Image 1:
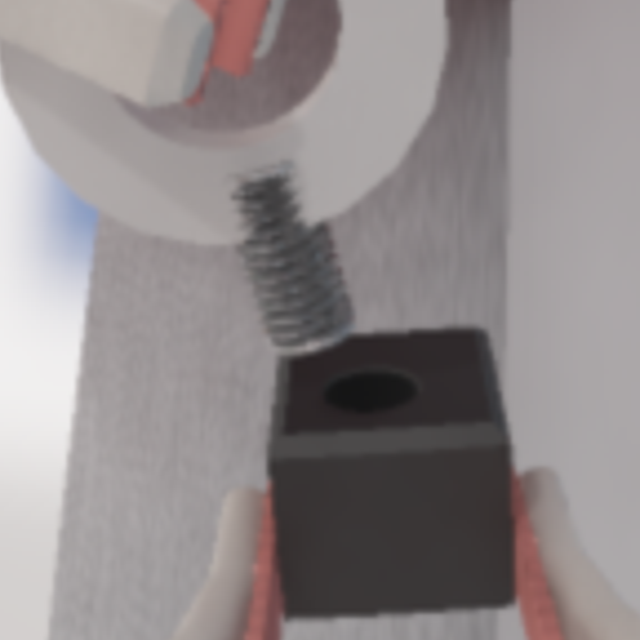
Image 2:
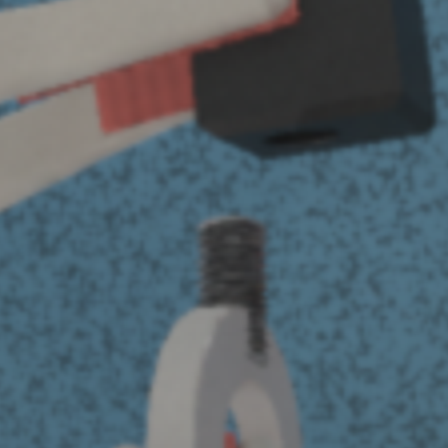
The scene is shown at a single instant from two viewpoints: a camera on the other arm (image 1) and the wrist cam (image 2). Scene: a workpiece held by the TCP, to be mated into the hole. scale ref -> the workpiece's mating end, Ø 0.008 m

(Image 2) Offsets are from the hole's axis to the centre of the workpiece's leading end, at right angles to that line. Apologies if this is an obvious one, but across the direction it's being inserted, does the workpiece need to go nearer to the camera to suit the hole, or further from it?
further
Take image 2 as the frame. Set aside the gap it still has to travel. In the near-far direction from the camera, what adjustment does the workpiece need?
Move it farther from the camera.
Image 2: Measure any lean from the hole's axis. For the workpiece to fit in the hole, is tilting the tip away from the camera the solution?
No
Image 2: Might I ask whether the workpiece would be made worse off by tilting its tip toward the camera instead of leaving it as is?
No
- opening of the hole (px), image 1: (370, 388)
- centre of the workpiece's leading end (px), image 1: (312, 333)
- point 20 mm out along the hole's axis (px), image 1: (355, 181)
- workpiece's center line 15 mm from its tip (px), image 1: (262, 168)
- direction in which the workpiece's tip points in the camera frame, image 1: [0.26, 0.93, 0.28]
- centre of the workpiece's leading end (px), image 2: (232, 226)
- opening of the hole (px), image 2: (302, 138)
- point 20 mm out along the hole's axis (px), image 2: (319, 312)
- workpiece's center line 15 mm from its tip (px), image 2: (233, 357)
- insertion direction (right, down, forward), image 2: [-0.08, -0.98, 0.20]
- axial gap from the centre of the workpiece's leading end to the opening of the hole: 9.5 mm
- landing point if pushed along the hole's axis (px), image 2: (224, 142)
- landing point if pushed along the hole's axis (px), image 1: (321, 433)
